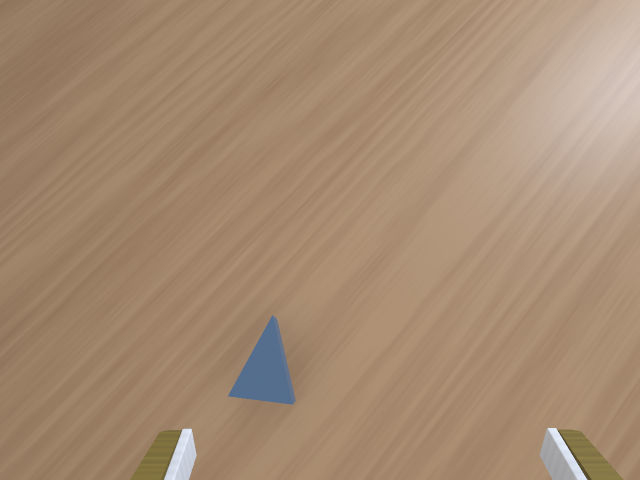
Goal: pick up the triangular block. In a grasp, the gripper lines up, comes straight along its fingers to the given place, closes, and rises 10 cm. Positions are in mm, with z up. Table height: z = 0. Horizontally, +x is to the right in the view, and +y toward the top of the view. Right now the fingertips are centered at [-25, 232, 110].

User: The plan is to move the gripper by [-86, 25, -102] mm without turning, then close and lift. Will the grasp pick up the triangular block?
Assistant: No.

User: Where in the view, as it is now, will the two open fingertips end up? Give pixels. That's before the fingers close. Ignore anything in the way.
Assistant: [90, 349] and [265, 348]

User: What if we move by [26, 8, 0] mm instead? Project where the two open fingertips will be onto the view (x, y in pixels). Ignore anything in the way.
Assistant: [294, 408] and [637, 407]

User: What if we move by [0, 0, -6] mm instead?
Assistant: [201, 437] and [531, 436]

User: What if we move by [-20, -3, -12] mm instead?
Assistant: [135, 446] and [451, 446]

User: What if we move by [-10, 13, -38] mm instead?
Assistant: [201, 381] and [454, 380]

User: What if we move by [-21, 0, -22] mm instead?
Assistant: [146, 428] and [436, 427]
